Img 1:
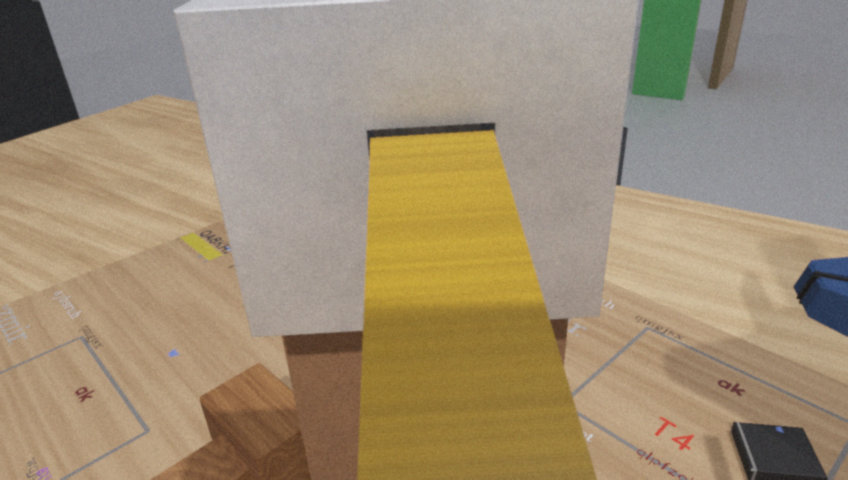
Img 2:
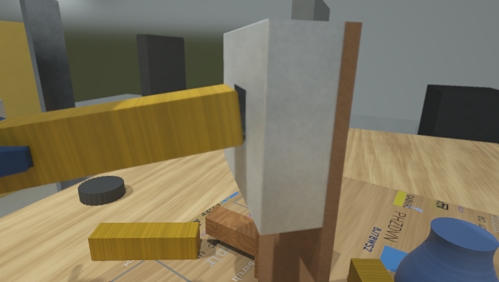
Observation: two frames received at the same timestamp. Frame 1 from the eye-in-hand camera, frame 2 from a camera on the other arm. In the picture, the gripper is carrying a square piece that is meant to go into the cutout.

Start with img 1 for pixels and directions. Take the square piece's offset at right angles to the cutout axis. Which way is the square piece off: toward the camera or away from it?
Toward the camera, 1.1 mm.
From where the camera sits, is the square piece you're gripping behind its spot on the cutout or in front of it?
In front
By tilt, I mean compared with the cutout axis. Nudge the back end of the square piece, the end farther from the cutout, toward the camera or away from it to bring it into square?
Toward the camera
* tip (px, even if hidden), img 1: x=433, y=183
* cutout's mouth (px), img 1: x=433, y=185
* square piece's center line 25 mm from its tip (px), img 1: x=442, y=263
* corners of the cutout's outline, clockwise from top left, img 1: x=366, y=130, x=495, y=122, x=494, y=234, x=377, y=241
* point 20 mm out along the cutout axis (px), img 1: x=439, y=231
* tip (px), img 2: x=235, y=112
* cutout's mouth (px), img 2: x=239, y=114
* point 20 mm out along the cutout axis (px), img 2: x=194, y=116
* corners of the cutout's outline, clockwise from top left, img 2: x=234, y=83, x=246, y=90, x=245, y=150, x=233, y=134
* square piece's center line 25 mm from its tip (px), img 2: x=180, y=122
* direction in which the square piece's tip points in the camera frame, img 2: [0.96, -0.19, 0.19]
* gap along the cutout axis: 1.8 mm
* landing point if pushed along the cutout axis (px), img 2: x=239, y=112
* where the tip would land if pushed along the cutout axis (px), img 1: x=433, y=180
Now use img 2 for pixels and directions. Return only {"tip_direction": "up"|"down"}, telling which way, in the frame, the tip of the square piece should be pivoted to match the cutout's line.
{"tip_direction": "down"}
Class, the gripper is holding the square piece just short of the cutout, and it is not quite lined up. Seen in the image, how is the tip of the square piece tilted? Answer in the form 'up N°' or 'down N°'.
up 8°
